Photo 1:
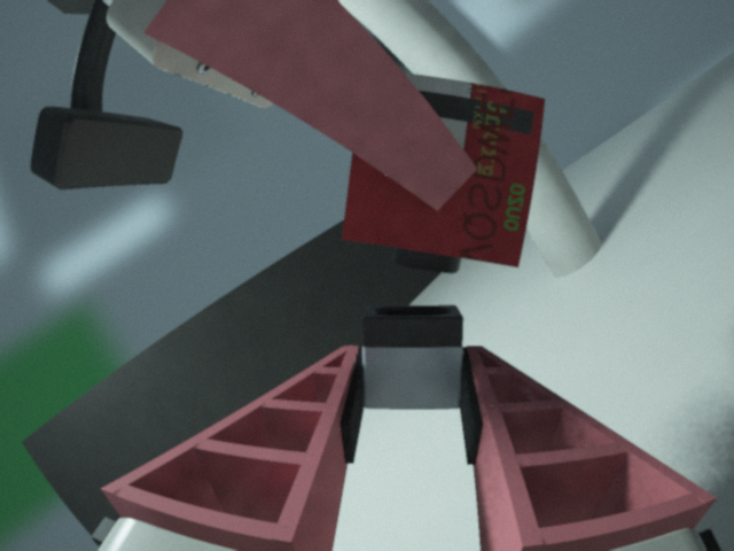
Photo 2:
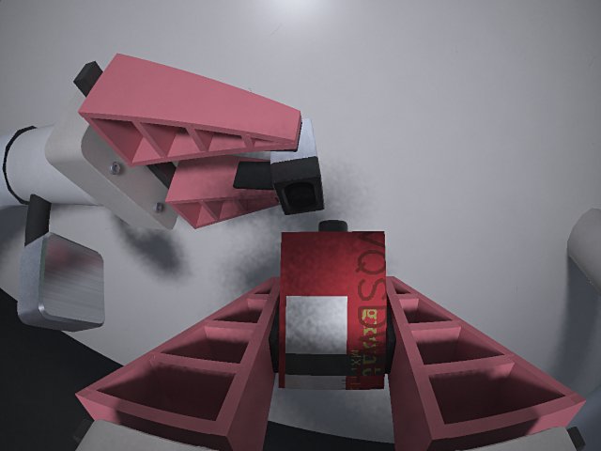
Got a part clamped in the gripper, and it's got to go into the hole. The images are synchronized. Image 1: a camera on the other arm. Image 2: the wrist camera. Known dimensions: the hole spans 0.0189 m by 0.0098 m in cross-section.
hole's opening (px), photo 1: (412, 310)
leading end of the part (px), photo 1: (425, 266)
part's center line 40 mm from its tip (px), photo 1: (447, 119)
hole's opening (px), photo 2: (300, 197)
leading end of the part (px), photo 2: (332, 226)
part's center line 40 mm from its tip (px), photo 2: (332, 348)
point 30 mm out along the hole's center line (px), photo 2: (311, 285)
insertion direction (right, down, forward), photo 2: [-0.11, -0.91, 0.40]
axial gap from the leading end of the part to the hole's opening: 10.4 mm
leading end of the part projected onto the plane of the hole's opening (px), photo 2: (328, 198)
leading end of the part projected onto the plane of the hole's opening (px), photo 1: (426, 303)

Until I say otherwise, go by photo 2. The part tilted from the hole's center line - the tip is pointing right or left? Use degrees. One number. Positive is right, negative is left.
8

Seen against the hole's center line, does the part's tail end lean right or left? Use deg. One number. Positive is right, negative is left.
-8

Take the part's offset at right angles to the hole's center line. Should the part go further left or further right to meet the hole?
left

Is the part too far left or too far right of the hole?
right

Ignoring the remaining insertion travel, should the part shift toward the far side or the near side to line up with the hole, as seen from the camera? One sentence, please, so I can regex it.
It should shift toward the near side.

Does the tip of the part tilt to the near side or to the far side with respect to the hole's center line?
near side

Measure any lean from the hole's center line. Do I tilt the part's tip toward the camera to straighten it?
No.
